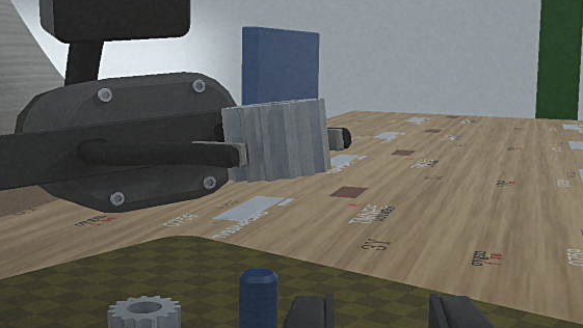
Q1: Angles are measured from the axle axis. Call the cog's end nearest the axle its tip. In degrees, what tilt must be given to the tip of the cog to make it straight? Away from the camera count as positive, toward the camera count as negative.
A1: +2.6°

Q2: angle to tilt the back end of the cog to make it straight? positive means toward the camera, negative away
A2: +2.6°

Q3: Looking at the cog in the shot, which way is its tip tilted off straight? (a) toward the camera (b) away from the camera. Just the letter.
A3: a

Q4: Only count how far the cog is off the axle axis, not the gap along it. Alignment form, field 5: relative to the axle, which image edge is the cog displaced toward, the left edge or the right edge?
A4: Right edge

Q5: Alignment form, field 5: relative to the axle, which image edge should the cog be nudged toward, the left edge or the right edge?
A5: Left edge

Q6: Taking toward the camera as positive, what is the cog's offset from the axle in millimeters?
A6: -2.1 mm

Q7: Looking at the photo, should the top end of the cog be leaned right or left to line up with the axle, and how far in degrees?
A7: Right, 6.7°

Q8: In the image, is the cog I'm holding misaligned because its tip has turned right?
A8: Yes
